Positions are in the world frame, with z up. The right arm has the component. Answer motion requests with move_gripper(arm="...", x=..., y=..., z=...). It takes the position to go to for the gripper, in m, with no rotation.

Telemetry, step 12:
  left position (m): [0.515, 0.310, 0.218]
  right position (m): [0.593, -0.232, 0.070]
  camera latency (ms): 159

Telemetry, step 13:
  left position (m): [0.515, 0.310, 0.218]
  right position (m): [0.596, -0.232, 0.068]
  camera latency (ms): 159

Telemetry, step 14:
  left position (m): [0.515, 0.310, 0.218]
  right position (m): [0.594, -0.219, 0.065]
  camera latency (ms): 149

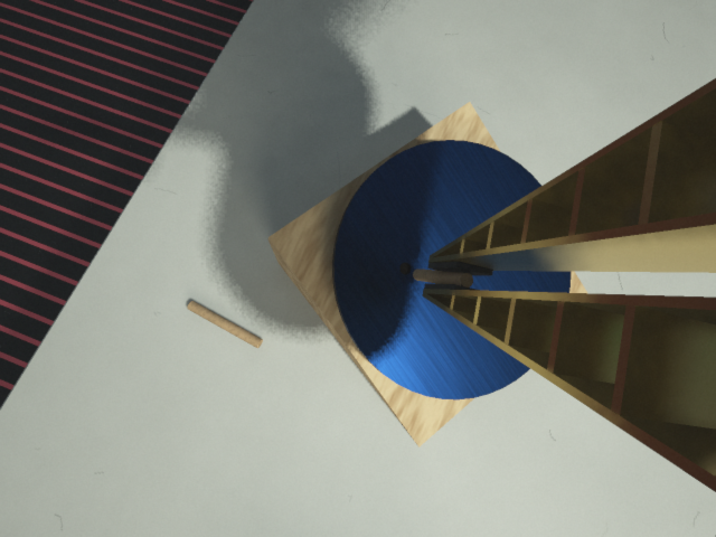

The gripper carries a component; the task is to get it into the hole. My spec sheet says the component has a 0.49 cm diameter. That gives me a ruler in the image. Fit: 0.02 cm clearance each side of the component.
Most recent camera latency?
149 ms
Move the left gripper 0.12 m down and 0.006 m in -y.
move_gripper(arm="left", x=0.515, y=0.304, z=0.098)
